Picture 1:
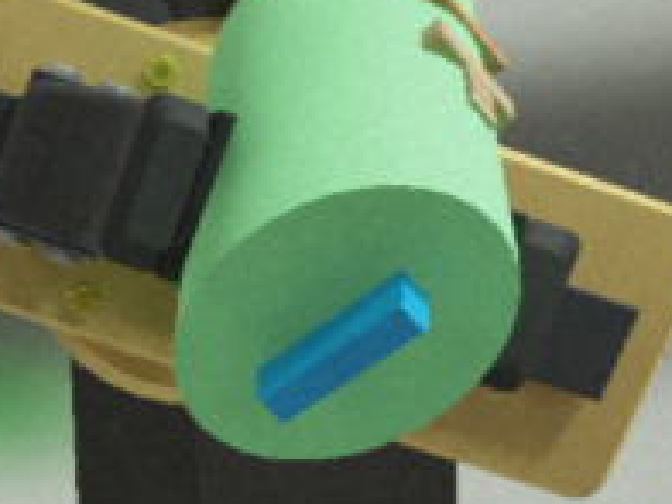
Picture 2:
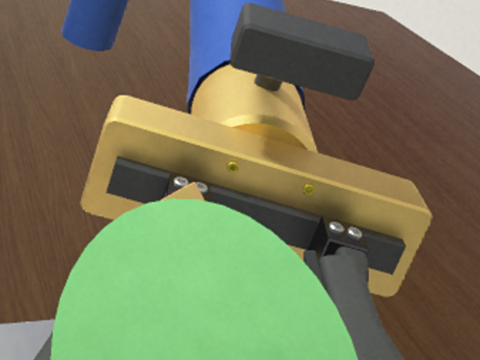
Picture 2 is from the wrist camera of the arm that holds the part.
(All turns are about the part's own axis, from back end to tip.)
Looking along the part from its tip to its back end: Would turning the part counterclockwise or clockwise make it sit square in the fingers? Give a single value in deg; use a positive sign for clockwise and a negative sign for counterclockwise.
-27.7

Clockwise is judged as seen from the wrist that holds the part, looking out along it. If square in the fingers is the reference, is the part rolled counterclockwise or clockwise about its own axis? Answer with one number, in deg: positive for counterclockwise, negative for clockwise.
27.7
